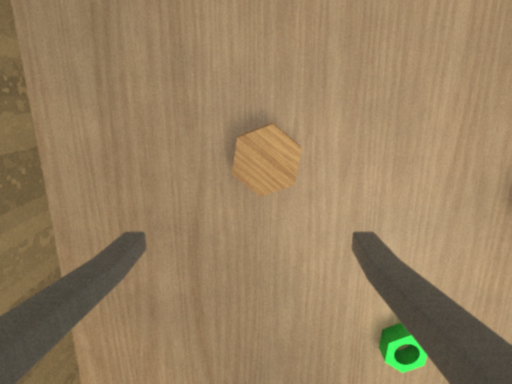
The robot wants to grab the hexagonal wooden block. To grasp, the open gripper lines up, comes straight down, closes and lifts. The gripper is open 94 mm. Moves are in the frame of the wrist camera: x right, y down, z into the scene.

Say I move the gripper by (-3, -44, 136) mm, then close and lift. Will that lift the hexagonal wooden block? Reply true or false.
true
